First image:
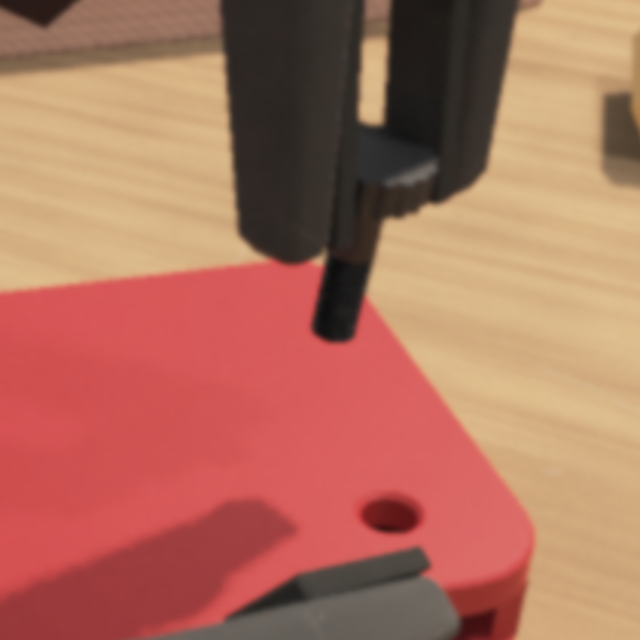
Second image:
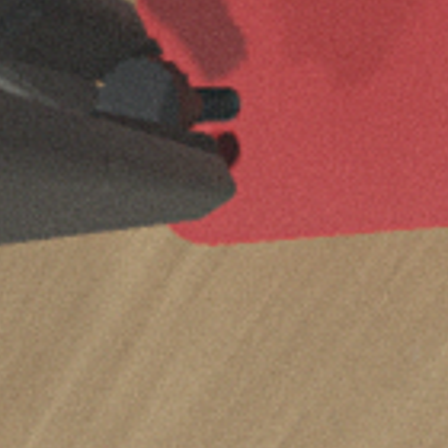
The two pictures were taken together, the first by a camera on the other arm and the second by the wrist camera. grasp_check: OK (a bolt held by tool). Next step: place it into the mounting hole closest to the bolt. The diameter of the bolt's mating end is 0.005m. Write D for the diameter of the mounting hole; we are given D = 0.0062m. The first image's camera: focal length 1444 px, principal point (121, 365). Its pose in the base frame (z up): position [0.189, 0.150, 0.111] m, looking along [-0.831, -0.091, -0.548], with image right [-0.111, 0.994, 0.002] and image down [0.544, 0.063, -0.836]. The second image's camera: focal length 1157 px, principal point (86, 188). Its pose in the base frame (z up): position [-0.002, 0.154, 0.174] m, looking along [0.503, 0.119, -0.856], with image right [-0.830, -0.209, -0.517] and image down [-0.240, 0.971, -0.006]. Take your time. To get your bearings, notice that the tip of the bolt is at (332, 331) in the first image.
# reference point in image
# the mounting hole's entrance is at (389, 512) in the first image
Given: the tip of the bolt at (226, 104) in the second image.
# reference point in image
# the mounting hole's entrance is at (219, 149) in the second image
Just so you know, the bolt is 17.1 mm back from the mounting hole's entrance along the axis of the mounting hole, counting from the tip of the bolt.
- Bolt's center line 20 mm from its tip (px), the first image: (372, 160)
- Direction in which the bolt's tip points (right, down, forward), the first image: [-0.10, 0.78, 0.61]
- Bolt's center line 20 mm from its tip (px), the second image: (142, 107)
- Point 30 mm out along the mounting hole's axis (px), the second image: (119, 140)
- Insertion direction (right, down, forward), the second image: [0.52, 0.01, 0.86]
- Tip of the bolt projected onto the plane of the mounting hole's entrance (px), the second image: (274, 112)
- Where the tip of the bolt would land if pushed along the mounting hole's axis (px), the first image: (319, 465)
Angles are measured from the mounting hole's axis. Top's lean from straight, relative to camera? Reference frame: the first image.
4° toward the camera.
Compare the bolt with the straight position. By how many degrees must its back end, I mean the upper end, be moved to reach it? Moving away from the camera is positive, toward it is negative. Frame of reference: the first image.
+4°
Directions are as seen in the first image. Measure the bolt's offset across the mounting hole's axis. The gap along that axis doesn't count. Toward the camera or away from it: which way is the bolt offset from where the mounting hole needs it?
Away
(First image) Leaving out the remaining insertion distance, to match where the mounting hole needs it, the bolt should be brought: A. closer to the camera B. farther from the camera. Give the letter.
A
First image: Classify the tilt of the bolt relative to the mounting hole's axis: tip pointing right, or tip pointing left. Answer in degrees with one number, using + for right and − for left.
-6
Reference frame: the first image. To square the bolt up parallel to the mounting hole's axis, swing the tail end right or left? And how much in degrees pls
Left, 6°
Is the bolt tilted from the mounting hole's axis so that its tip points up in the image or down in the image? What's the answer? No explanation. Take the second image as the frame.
Up
